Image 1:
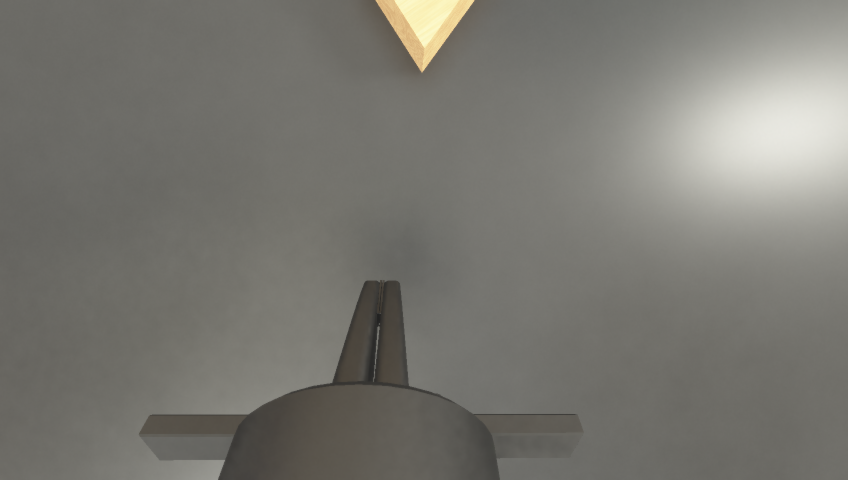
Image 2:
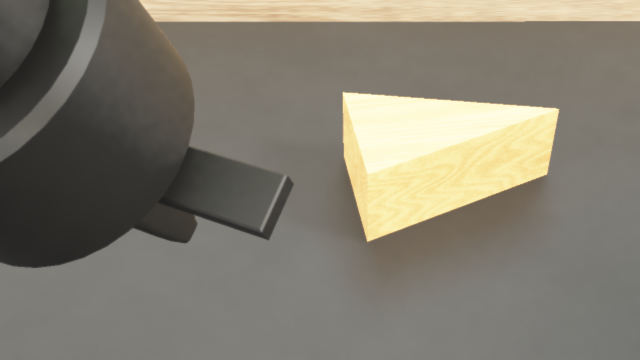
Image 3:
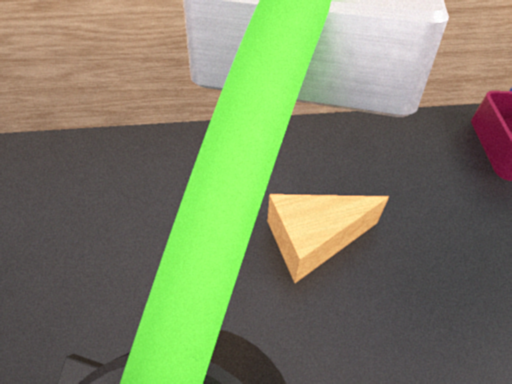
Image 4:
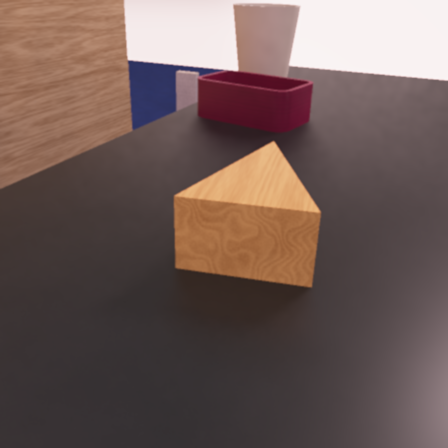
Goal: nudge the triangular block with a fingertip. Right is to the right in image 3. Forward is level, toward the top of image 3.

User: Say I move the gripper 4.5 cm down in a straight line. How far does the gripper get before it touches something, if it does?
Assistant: All the way
